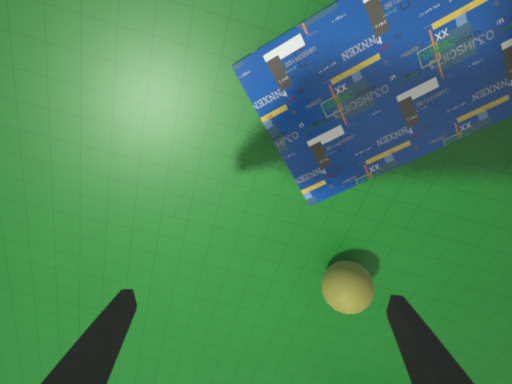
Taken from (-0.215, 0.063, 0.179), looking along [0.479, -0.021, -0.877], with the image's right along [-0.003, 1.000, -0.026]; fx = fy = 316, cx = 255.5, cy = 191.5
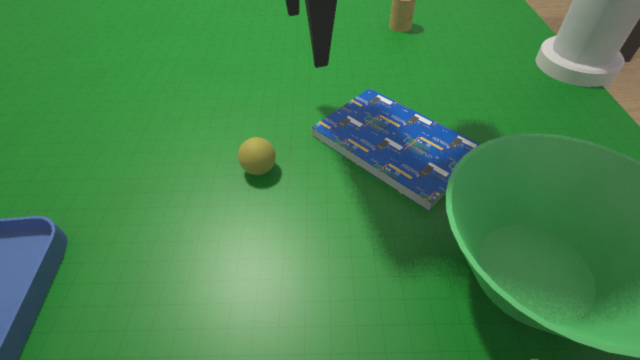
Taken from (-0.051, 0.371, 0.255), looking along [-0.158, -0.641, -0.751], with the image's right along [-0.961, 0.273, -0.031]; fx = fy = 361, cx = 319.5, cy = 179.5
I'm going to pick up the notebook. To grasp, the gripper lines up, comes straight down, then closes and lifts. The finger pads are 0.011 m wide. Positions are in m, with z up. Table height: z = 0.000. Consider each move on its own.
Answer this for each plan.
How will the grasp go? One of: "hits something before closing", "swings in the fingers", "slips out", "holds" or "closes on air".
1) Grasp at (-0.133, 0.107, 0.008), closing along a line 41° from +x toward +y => hits something before closing
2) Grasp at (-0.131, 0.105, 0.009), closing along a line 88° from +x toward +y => slips out
